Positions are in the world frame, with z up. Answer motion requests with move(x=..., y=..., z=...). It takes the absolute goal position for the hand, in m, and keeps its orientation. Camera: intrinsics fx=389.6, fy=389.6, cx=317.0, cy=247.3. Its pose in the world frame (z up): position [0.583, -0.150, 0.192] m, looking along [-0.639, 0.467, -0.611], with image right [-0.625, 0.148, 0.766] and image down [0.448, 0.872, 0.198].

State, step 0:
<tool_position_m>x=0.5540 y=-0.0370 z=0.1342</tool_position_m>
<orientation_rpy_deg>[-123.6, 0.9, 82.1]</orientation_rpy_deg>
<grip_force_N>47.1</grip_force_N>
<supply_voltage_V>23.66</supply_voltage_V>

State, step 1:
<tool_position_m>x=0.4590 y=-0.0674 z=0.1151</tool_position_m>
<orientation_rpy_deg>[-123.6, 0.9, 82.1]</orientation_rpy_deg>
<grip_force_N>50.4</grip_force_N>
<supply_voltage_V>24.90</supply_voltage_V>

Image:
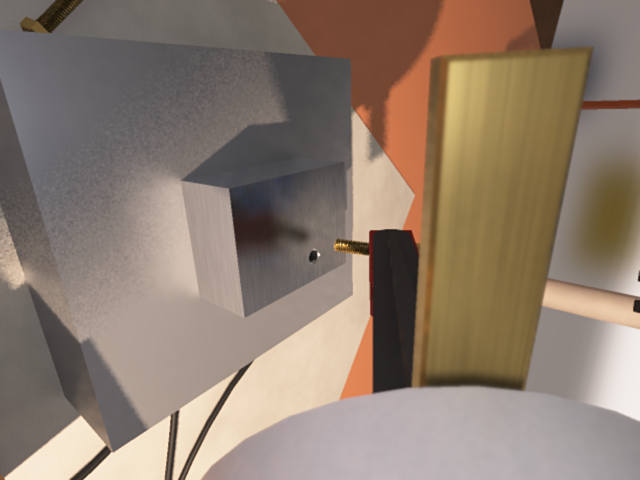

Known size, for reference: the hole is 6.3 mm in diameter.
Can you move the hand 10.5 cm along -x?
move(x=0.3540, y=-0.0674, z=0.1151)
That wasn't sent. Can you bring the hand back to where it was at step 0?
move(x=0.5540, y=-0.0370, z=0.1342)
